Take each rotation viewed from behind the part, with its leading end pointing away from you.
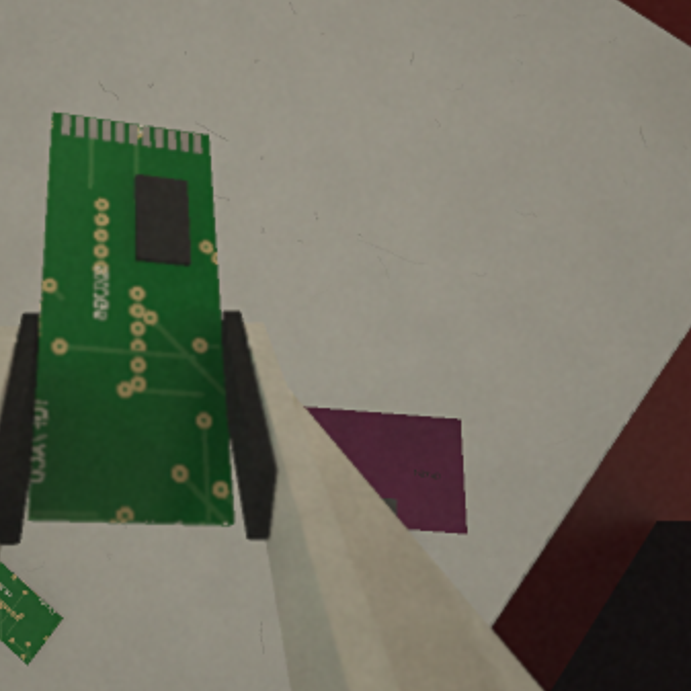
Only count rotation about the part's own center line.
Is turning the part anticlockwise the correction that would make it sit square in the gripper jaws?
yes
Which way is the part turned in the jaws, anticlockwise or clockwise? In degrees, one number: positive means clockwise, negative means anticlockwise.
13
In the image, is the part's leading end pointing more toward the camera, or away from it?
away
